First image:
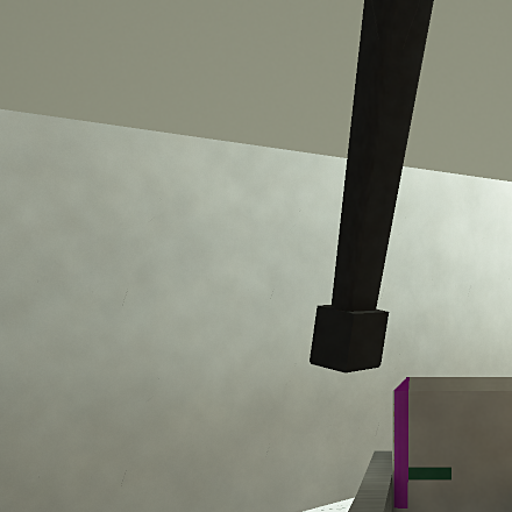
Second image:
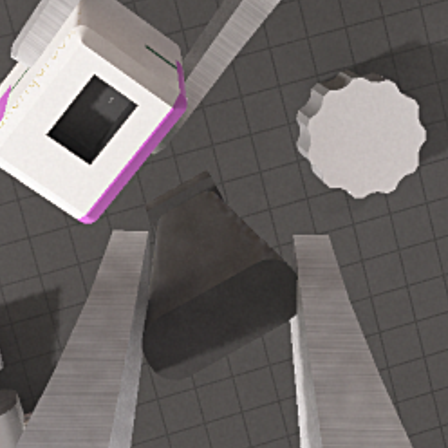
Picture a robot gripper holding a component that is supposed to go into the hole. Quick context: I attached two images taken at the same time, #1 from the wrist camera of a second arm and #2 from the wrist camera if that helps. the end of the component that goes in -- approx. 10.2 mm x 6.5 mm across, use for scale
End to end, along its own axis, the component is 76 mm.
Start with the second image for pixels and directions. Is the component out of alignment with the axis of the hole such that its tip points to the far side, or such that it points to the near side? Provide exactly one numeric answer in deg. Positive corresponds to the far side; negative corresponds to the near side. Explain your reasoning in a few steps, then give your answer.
If it were straight, the component would be seen about 24° from end-on
It's seen about 8° from end-on
Its tail end leans 24 - 8 = 16° to the near side, so its tip points to the far side
So: +16

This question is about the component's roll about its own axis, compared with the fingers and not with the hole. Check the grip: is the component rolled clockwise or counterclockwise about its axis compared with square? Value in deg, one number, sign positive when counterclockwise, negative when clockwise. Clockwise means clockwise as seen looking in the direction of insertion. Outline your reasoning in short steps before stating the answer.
Across its tip, its midline runs from x=157, y=221 to x=216, y=189
Square in the fingers, that would run from x=153, y=205 to x=220, y=206
So it's rolled about 30° counterclockwise
So: +30

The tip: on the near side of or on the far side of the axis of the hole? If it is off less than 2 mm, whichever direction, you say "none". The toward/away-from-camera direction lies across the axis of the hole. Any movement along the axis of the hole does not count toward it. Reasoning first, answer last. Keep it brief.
The second image: tip at x=186, y=205, hole at x=92, y=120
The first image: tip at x=345, y=365, hole at x=465, y=379
Let g be the gap along the axis, d the offset away from the second image's camera, and s the offset to the right in the second image
s ≈ 13.3 mm
In the second image it looks 11.6 mm out along the axis: 0.34 g + 0.94 d - 0.09 s = 11.6
In the first image it looks 2.1 mm out along the axis: 1.0 g - 0.03 d + 0.02 s = 2.1
Solving: g = 2.2 mm, d = 12.8 mm
So: Far side

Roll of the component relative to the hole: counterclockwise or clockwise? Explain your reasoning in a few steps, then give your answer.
Across its tip, its midline runs from x=157, y=221 to x=216, y=189
Matched to the hole, that would run from x=166, y=232 to x=207, y=179
So it's rolled about 24° clockwise
So: Clockwise

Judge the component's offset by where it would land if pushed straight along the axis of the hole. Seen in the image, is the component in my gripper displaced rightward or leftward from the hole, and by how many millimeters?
Rightward, 13.3 mm

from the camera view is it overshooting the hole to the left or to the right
to the right
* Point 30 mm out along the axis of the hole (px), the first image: x=465, y=184
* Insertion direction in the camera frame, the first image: [0.00, 1.00, -0.08]
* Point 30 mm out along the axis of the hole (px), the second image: x=86, y=203
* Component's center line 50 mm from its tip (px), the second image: x=206, y=268
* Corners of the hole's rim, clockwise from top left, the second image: x=94, y=73, x=138, y=105, x=90, y=165, x=45, y=135
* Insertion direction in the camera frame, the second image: [-0.07, -0.31, 0.95]
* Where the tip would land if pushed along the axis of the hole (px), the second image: x=186, y=199
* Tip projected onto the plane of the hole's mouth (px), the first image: x=345, y=379
